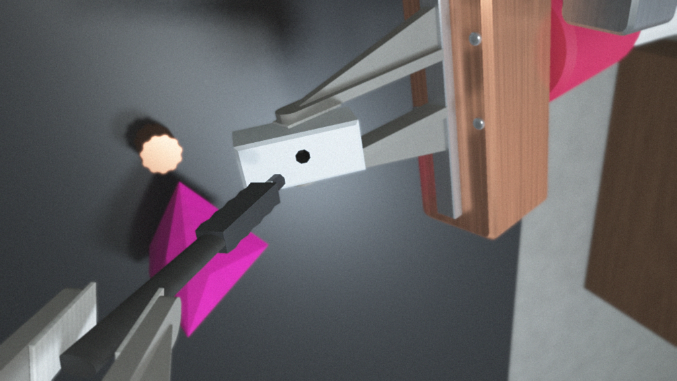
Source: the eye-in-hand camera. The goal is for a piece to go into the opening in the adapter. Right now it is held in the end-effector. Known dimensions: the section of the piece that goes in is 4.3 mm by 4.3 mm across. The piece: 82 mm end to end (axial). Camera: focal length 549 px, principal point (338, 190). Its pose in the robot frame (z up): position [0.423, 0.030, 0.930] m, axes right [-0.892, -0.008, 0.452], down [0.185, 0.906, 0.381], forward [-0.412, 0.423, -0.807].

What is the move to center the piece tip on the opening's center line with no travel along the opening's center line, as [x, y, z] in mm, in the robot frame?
[-8.5, -2.4, 2.3]

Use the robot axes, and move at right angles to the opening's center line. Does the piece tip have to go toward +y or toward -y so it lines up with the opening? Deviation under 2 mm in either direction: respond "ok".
-y

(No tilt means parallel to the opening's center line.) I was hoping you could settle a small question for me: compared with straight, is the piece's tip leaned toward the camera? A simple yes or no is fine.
No

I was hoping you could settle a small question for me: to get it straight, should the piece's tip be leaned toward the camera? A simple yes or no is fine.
Yes

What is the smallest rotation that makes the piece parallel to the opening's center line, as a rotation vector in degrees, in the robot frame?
[-1, -30, 0]

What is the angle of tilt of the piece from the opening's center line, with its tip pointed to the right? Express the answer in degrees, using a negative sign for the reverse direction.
28

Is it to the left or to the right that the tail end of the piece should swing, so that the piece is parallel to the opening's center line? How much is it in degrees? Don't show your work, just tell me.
right, 28°

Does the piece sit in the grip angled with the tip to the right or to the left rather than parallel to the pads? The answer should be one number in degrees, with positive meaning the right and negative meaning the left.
18

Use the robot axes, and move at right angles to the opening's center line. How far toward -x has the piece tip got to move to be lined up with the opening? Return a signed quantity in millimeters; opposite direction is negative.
8.5

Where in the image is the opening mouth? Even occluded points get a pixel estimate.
(302, 156)

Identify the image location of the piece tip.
(278, 180)

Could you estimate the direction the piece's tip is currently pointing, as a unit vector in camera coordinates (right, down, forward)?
[0.31, -0.39, 0.87]

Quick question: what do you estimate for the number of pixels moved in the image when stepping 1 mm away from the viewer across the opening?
3.0

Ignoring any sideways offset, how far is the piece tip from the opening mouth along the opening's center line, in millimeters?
11.3 mm

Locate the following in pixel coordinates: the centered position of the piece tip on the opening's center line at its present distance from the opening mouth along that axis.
(308, 170)

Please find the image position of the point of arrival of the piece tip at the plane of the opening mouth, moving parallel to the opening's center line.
(275, 165)

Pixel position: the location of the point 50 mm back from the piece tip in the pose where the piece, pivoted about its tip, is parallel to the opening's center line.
(302, 274)

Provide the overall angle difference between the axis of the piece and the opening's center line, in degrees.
30°
